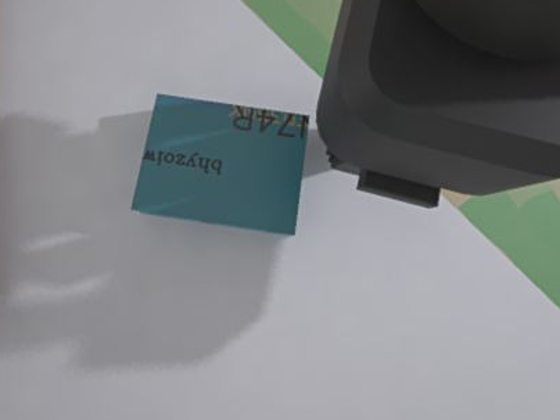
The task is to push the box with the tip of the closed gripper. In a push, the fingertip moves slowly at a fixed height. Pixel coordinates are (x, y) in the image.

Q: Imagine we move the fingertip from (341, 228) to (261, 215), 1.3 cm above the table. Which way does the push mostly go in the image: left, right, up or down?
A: left

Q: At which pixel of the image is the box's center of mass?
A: (224, 165)

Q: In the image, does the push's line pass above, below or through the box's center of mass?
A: Below it

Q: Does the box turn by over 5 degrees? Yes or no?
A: Yes
